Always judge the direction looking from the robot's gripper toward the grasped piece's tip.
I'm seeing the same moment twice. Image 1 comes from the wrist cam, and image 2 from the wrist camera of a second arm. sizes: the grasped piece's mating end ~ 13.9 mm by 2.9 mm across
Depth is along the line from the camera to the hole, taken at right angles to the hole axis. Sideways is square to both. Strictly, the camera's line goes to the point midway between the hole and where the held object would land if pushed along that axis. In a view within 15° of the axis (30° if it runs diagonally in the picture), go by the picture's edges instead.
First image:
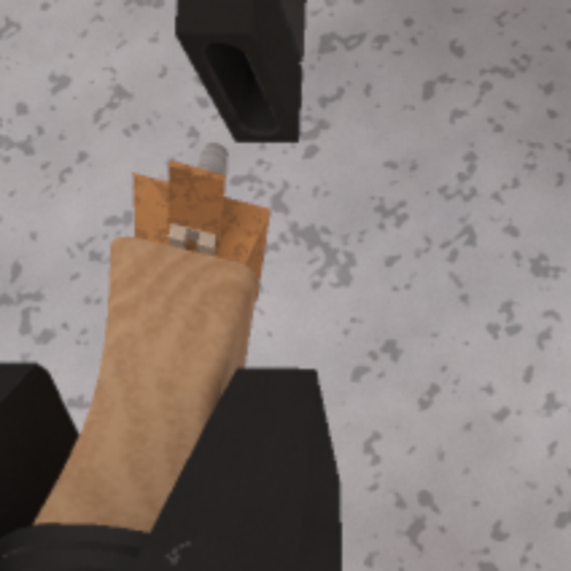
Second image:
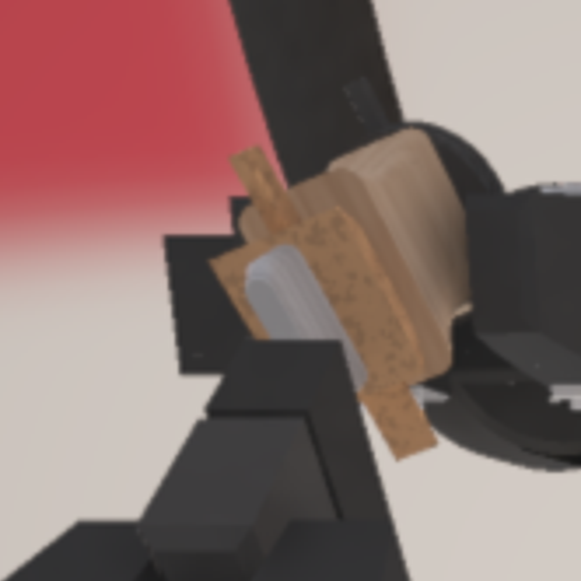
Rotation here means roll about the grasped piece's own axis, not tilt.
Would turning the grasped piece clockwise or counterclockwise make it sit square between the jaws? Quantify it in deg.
Counterclockwise, 20 degrees
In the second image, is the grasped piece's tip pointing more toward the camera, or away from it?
Toward
